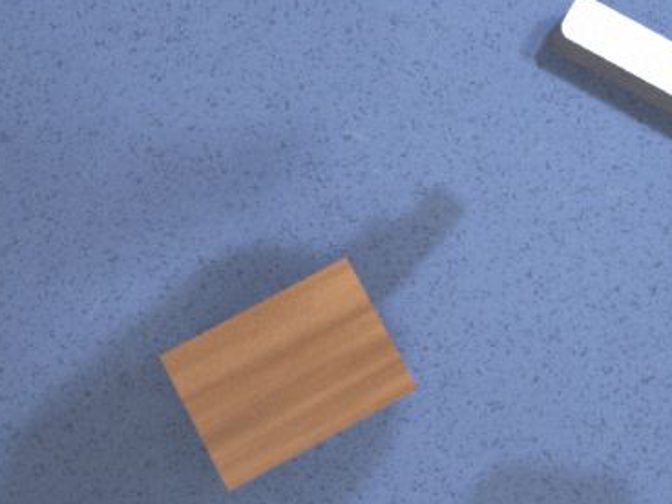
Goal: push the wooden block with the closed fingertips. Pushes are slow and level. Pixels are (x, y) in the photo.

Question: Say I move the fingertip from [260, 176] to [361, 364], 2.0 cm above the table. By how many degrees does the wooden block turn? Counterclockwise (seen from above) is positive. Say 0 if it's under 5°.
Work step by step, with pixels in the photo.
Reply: In the photo, it goes mostly down.
The center of mass is at [290, 370].
The push's line passes right of the center of mass.
Pushing down, right of the center of mass, turns it clockwise.
Answer: -48
